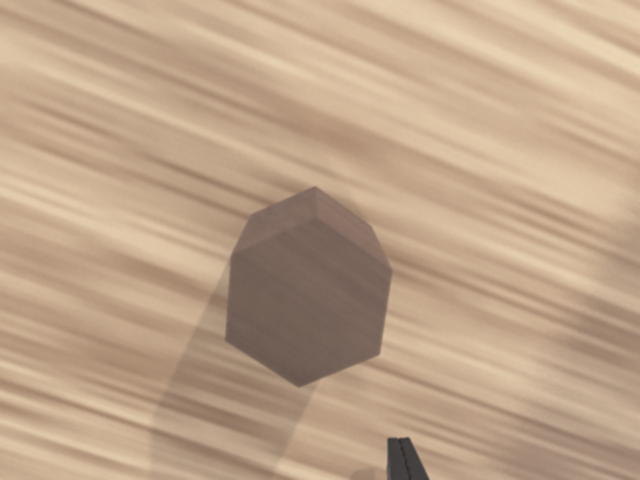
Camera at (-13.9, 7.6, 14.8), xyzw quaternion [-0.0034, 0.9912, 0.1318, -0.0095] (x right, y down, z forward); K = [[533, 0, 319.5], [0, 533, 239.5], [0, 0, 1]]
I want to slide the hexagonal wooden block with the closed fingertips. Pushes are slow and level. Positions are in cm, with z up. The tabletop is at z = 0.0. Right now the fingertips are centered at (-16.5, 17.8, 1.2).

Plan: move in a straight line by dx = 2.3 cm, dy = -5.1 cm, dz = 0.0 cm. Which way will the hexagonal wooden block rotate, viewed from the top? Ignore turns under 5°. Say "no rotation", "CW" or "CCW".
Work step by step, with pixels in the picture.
The push goes from (397, 452) to (322, 289).
In the picture, it goes mostly up.
The center of mass is at (307, 276). Projected to the push's height, it's at (308, 265).
The push's line passes through the center of mass.
Pushing up, through the center of mass, slides it with almost no turn.
Answer: no rotation

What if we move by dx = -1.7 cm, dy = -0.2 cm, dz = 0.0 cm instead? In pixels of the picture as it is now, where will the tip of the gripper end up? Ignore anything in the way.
(453, 444)

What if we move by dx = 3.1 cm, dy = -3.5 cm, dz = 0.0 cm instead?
(294, 344)
